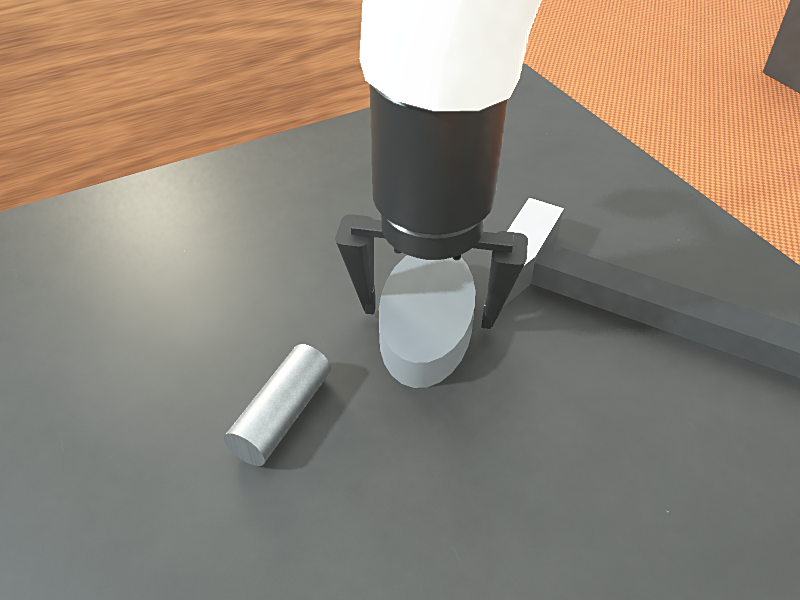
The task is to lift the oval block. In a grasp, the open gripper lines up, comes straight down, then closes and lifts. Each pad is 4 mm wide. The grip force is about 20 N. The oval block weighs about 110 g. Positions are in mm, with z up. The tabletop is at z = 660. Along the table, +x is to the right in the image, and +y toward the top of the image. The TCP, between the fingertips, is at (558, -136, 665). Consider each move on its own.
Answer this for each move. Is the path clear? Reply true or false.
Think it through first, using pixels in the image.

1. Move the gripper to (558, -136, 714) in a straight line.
Path of the gripper's tip: (427, 317) to (430, 263)
Height above the table: 5 mm to 54 mm
Nothing is in the way.
Answer: true

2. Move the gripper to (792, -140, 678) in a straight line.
Path of the gripper's tip: (427, 317) to (786, 310)
Height above the table: 5 mm to 18 mm
After 6 mm, a finger hits the oval block at (382, 293).
Answer: false

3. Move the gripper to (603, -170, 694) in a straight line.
Path of the gripper's tip: (427, 317) to (504, 326)
Height above the table: 5 mm to 34 mm
After 7 mm, a finger hits the oval block at (382, 310).
Answer: false
